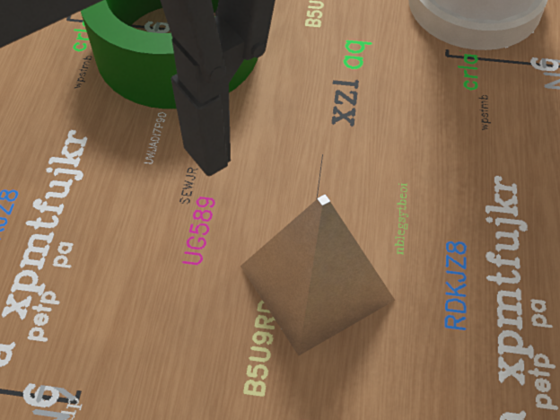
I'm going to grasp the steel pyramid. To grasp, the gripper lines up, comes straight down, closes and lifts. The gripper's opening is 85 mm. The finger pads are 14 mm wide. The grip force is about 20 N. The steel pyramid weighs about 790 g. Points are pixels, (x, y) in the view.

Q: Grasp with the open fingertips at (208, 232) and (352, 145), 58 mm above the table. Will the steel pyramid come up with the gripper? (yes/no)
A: no
